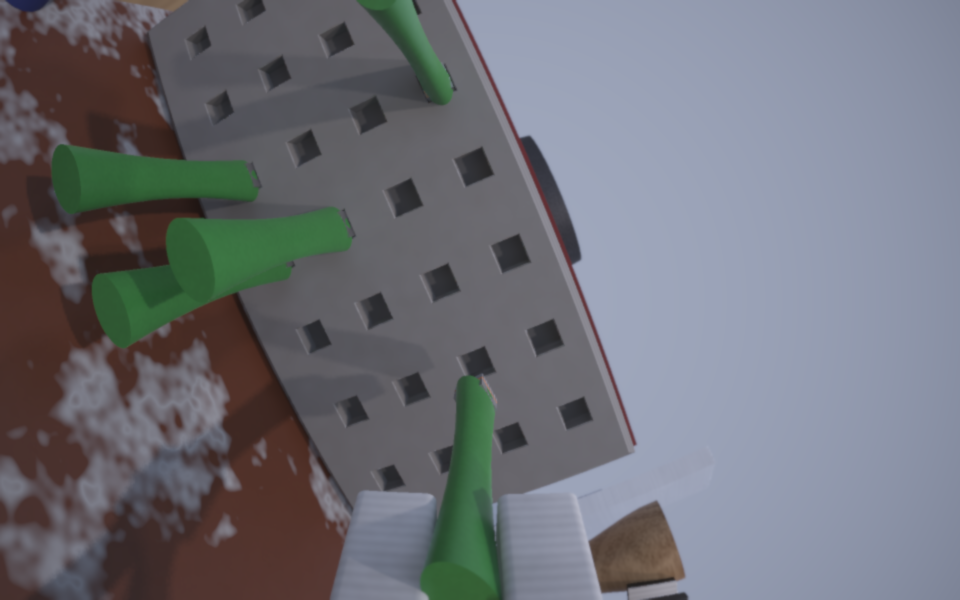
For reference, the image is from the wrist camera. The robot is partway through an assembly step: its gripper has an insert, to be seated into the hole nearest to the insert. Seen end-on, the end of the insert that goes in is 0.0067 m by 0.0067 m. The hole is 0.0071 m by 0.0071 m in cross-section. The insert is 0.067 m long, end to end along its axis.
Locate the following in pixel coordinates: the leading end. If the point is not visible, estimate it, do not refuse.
(476, 390)

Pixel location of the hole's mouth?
(476, 364)

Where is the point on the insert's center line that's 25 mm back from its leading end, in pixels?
(473, 436)

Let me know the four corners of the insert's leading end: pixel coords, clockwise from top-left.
(460, 385), (481, 375), (492, 394), (471, 405)

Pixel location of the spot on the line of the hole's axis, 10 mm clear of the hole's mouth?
(474, 379)

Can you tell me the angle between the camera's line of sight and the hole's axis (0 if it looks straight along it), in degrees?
19 degrees

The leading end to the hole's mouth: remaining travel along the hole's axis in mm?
13.0 mm

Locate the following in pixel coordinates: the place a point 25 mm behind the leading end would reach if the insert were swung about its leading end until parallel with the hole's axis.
(469, 443)

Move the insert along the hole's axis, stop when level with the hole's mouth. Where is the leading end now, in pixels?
(479, 370)

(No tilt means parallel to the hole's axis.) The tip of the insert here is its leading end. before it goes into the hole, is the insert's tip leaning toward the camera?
no

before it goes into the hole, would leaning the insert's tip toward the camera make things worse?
no

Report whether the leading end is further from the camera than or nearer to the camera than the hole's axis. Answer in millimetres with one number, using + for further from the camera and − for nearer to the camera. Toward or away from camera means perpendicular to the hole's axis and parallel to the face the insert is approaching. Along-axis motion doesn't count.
1.5

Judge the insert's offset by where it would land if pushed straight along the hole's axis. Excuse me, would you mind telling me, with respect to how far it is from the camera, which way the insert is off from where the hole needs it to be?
Too far from the camera

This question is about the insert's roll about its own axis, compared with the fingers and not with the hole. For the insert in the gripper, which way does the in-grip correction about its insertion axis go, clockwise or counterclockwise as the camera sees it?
clockwise

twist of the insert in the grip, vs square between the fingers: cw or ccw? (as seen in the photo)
ccw

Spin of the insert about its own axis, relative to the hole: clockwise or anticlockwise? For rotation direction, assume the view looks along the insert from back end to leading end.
Anticlockwise

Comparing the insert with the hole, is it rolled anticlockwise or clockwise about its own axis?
Anticlockwise

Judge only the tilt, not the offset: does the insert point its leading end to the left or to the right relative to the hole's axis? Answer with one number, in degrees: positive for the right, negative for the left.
-1

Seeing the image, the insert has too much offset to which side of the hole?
The right

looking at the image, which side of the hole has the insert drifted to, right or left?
right

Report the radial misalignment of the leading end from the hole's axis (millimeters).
1.7 mm
